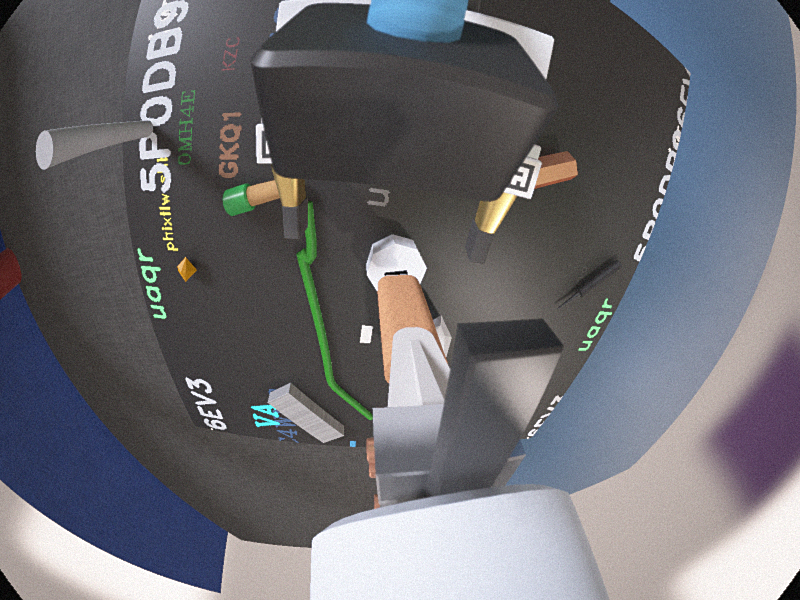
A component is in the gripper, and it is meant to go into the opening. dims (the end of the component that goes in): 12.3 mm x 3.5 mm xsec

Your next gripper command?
Swing the component's rear end 3 degrees away from the viewer, pivoting on its tip. Turn it 5 degrees anticlockwise, as seen from its rear end. Move the component 2 mm away from the viewer. Then slide it straight in.
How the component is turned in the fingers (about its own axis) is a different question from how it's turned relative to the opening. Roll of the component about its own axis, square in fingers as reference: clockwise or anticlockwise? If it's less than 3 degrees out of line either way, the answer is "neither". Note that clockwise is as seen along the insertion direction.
neither
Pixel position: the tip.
(396, 277)
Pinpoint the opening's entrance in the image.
(396, 275)
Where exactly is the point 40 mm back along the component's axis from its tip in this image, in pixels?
(404, 314)
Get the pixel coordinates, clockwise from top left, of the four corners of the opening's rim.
(384, 272), (407, 270), (407, 277), (385, 279)
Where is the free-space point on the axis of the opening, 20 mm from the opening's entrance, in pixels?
(399, 291)
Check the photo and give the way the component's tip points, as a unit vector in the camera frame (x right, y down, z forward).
[-0.10, -0.49, 0.86]
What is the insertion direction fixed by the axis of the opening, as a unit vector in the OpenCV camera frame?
[-0.11, -0.53, 0.84]
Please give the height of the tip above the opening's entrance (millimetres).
7 mm
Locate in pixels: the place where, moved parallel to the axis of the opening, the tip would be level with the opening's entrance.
(395, 272)
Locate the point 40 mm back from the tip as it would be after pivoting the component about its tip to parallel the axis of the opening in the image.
(404, 317)
